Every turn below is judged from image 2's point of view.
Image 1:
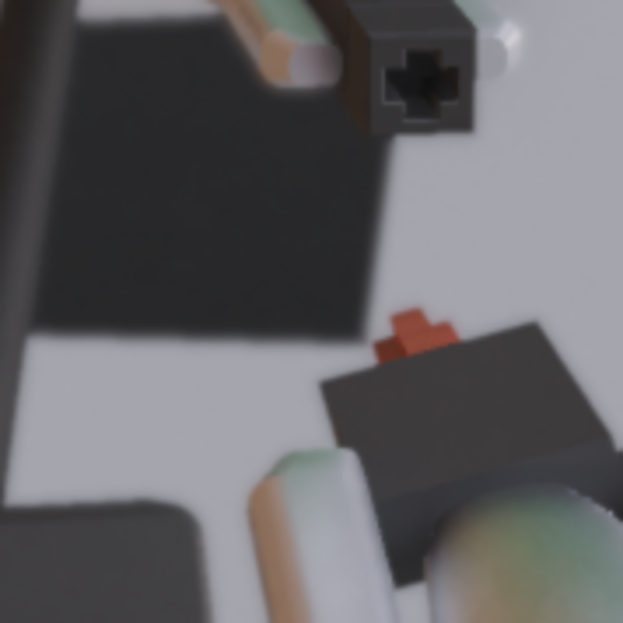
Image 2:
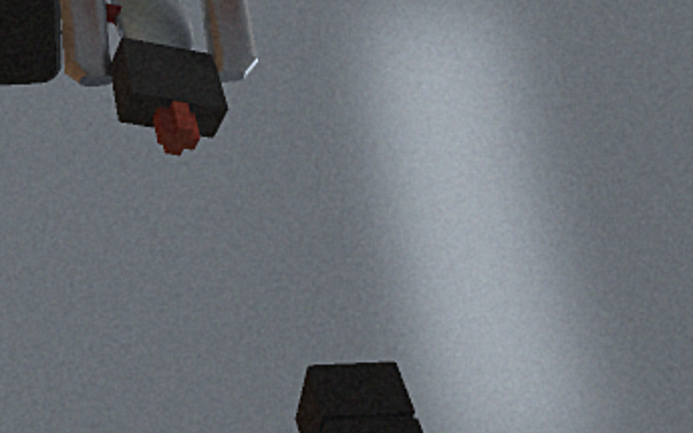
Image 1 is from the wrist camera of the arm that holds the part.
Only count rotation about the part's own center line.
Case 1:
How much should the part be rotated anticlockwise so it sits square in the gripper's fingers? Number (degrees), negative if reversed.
16
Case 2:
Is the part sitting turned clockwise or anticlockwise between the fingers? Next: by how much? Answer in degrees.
clockwise, 16°
